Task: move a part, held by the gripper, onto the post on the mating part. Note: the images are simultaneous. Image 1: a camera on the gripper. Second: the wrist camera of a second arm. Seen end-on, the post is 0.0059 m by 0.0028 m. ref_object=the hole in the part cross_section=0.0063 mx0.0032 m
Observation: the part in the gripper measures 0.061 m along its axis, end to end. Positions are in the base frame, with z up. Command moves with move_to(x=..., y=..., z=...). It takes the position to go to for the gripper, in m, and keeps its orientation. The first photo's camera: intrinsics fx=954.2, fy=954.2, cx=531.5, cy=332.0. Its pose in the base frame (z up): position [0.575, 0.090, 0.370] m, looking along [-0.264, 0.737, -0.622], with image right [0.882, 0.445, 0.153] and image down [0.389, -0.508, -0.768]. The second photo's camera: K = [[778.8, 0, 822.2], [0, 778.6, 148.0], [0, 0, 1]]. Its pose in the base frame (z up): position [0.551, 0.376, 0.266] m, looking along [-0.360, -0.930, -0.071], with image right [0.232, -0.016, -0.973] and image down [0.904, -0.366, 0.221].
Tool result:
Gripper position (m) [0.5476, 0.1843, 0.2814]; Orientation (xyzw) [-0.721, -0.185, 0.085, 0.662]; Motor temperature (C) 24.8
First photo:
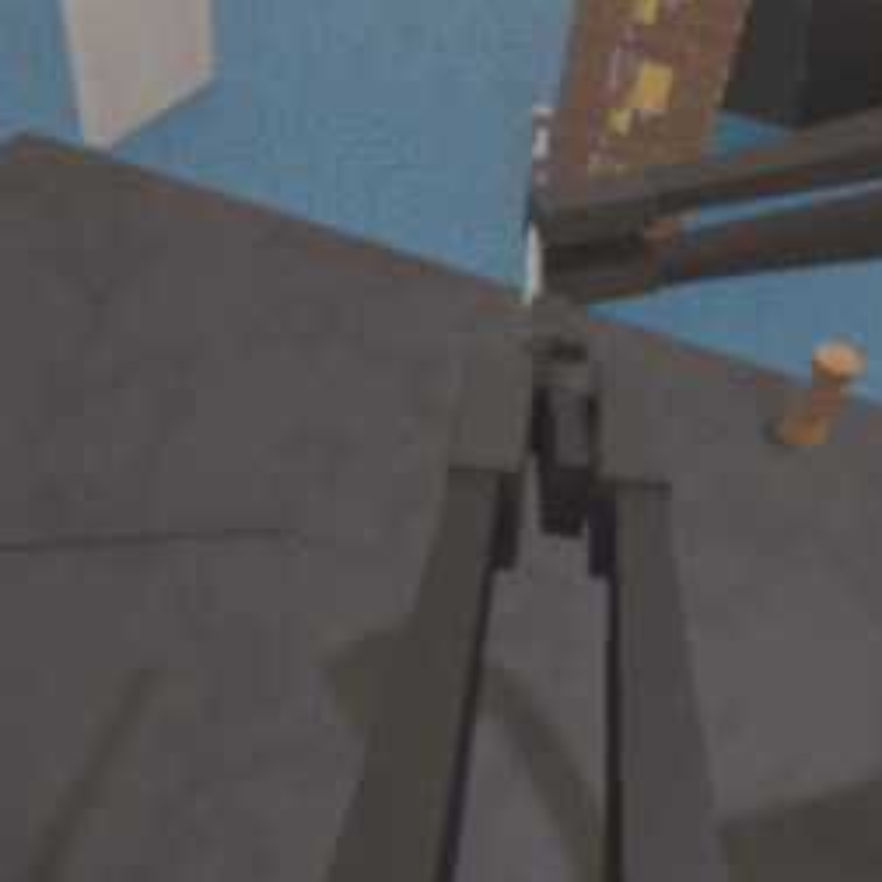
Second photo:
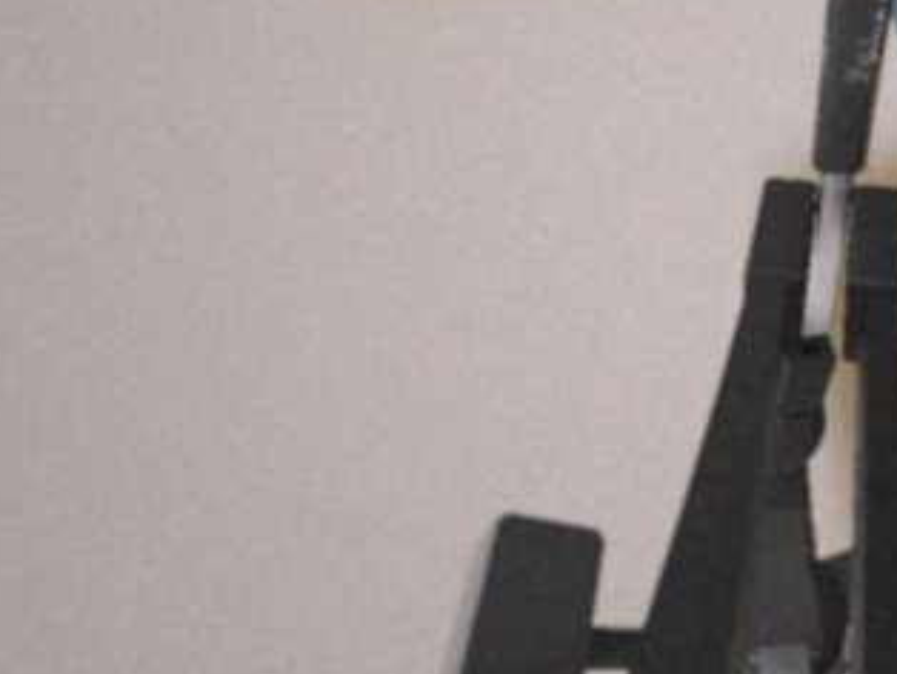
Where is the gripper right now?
[0.5476, 0.1843, 0.2814]
